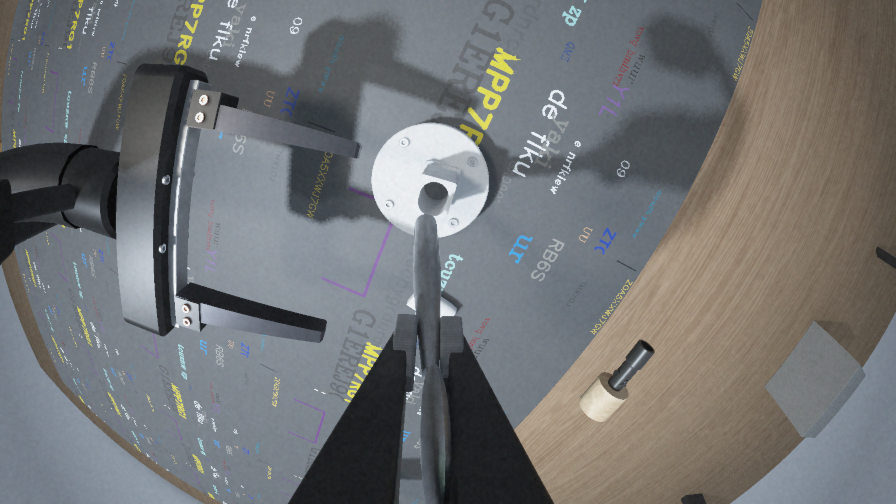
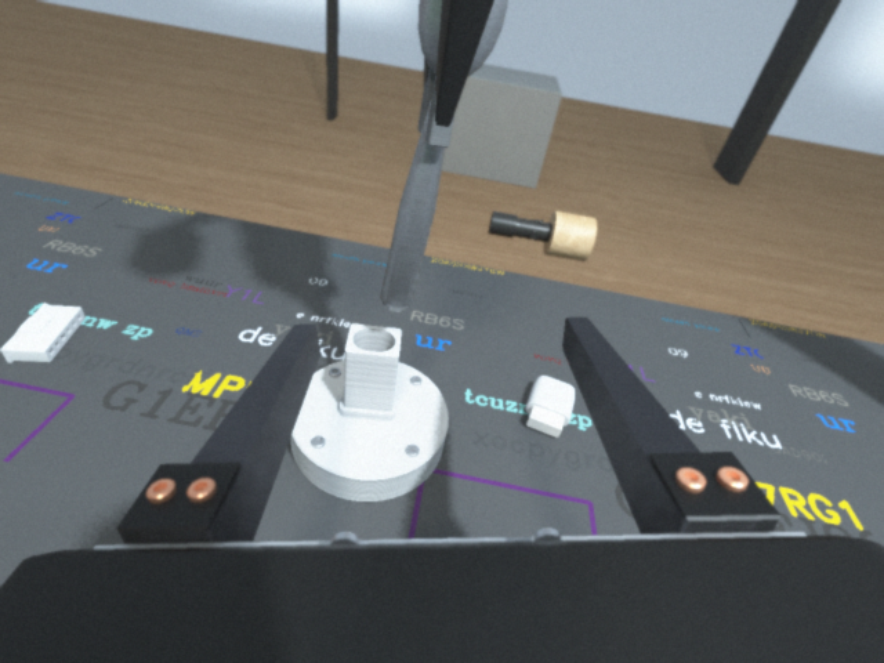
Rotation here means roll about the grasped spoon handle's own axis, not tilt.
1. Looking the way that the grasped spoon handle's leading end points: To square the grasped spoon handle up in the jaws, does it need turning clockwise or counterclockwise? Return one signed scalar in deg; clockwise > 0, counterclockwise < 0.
-6.1
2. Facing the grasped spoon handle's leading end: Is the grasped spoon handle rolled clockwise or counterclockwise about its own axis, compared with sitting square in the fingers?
Counterclockwise
